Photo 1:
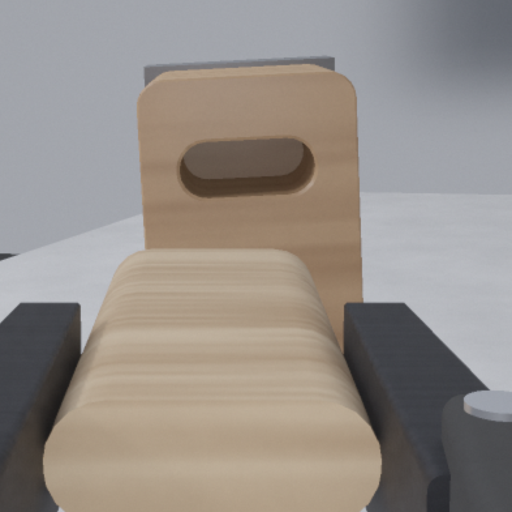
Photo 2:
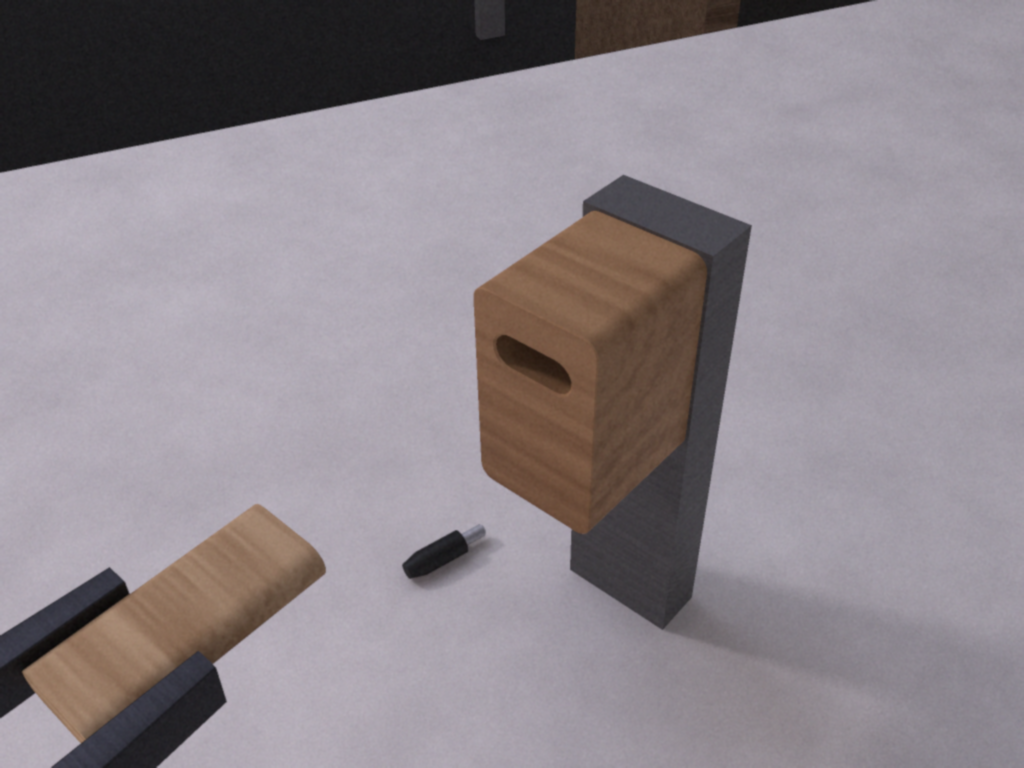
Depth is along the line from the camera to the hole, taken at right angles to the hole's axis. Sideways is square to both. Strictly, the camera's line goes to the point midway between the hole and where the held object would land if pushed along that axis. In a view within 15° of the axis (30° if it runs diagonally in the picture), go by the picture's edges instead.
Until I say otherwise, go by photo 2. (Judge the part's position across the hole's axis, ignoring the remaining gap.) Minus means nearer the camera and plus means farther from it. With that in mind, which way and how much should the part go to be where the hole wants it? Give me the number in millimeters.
-9 mm
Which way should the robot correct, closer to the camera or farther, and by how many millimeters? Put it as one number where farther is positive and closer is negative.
-9 mm
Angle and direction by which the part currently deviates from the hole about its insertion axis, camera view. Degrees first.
3° clockwise
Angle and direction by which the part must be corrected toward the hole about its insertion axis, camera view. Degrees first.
3° counterclockwise
